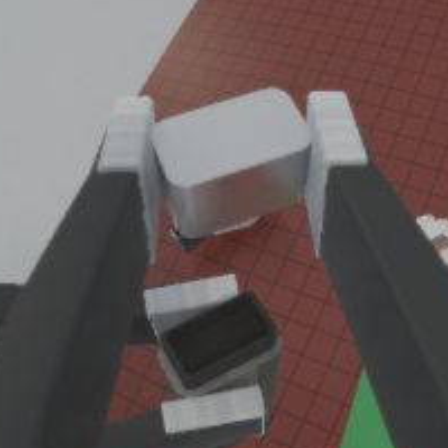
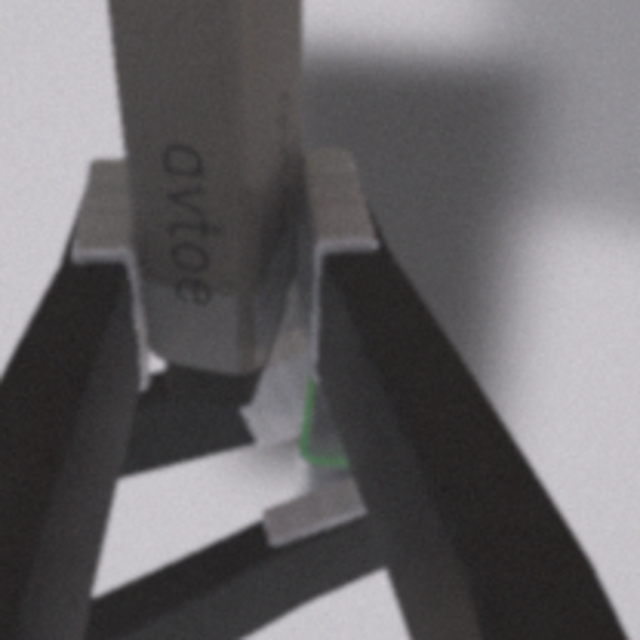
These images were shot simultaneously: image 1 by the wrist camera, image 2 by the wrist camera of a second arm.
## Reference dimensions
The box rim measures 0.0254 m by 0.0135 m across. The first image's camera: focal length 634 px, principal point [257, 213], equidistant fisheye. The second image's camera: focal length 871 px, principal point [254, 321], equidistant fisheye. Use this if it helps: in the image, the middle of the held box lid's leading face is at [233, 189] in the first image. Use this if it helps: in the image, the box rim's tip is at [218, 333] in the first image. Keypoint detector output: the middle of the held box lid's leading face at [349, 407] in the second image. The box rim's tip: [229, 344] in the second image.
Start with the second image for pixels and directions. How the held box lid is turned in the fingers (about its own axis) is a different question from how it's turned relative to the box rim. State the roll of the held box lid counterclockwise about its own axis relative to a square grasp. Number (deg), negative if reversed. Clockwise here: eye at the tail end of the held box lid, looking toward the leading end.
20
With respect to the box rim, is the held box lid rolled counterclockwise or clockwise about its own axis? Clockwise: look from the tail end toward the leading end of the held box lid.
Clockwise
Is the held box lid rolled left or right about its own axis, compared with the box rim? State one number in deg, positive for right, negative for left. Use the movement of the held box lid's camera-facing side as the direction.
7
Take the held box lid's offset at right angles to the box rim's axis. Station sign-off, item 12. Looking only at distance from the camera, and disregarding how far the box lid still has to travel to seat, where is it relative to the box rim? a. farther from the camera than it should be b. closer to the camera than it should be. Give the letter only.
a
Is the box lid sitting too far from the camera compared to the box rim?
Yes
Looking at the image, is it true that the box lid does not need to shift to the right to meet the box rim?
Yes
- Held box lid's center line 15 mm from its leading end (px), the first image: [231, 146]
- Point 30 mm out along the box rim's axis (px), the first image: [213, 274]
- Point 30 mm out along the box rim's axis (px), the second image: [235, 461]
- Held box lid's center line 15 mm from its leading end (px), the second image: [344, 457]
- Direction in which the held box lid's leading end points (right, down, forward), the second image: [-0.01, -0.74, -0.67]
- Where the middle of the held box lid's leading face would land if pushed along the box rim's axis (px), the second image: [357, 304]
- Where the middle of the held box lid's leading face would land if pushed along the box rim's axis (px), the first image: [234, 249]
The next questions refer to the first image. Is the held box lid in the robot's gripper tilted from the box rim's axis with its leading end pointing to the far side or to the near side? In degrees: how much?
0°
